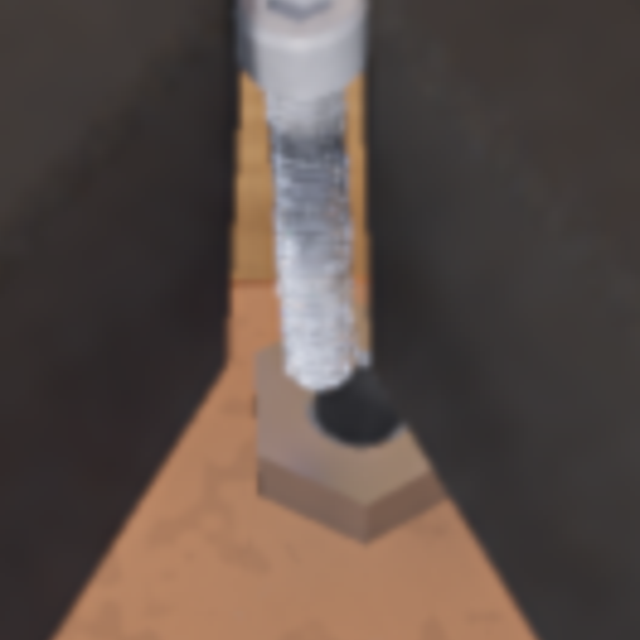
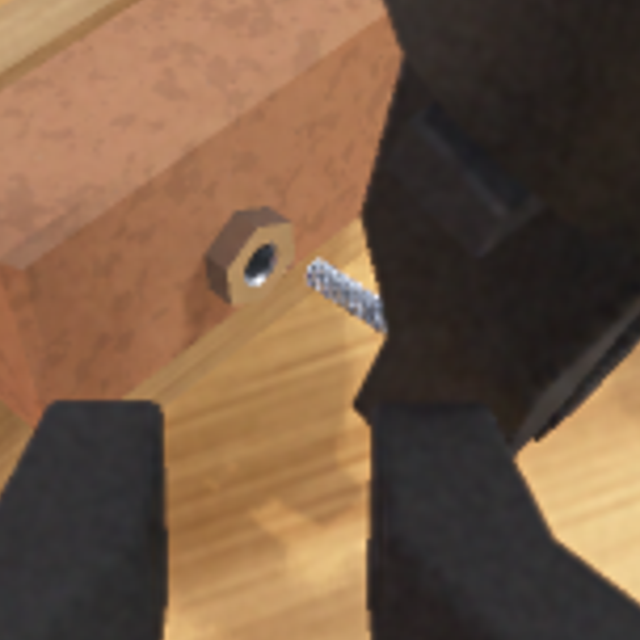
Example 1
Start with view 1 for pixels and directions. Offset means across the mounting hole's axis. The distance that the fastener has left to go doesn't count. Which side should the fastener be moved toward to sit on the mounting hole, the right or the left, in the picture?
right
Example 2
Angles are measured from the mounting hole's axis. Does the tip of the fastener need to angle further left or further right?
Further left
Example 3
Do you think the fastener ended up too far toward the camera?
Yes
